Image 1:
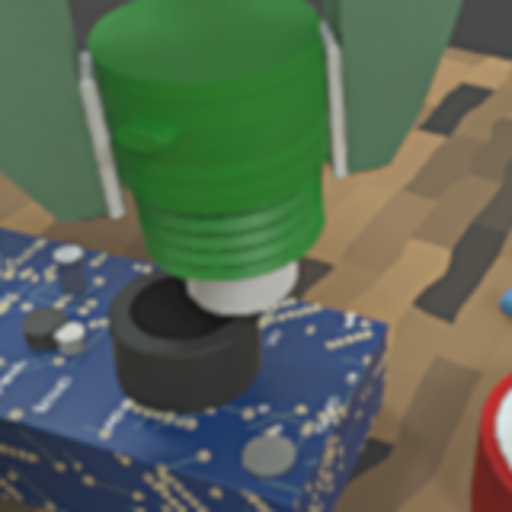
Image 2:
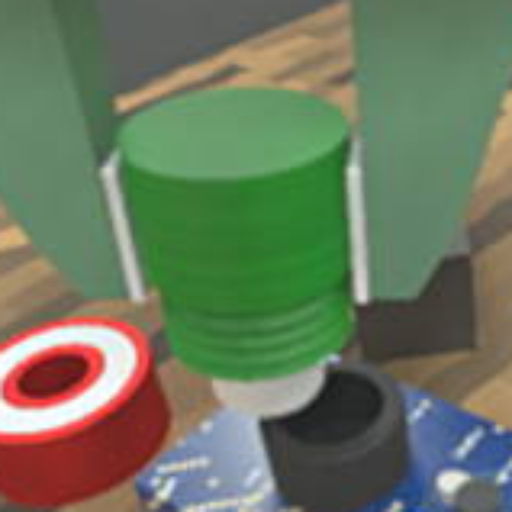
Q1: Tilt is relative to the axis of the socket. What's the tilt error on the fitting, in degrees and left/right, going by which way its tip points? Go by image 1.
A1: 4.2° right

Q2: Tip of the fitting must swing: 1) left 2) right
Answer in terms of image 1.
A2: 1

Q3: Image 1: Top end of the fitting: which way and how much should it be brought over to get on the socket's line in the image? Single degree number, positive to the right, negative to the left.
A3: 4.2°

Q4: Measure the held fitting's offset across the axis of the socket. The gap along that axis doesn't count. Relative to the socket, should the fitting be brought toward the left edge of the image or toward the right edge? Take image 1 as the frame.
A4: It should be brought toward the left edge.

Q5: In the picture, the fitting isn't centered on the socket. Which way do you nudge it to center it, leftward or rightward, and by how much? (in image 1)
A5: Leftward, 9.2 mm

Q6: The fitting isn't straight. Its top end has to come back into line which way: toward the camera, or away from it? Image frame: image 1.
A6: away
